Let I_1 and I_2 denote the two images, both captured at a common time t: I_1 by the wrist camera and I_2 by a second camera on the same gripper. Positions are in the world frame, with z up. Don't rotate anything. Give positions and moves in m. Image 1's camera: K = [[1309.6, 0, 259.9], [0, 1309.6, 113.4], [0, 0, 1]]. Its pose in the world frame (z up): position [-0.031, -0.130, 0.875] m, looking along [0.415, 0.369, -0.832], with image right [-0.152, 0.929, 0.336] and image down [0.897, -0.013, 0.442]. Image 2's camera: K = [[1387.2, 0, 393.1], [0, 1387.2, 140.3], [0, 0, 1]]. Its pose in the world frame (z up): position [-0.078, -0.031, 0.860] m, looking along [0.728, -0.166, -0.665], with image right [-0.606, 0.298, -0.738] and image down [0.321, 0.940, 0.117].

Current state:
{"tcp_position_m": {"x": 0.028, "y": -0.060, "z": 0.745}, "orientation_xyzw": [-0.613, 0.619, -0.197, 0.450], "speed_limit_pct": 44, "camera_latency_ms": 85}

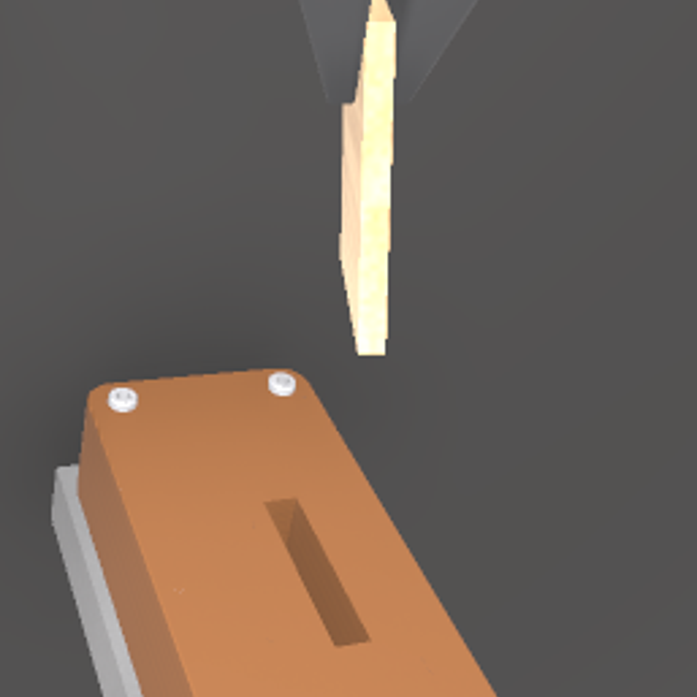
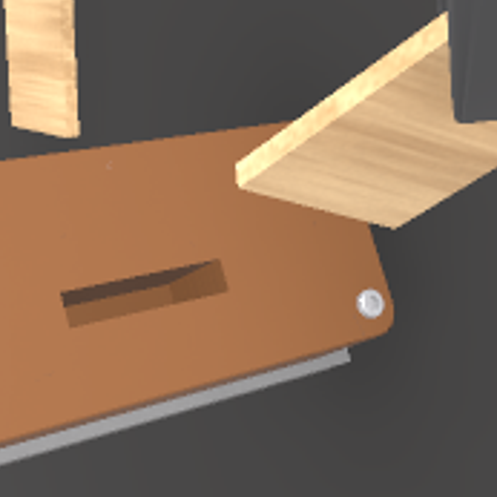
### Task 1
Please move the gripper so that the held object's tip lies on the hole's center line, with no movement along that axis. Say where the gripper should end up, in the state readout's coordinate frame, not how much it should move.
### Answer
{"x": 0.028, "y": -0.059, "z": 0.746}
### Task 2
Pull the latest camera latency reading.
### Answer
85 ms
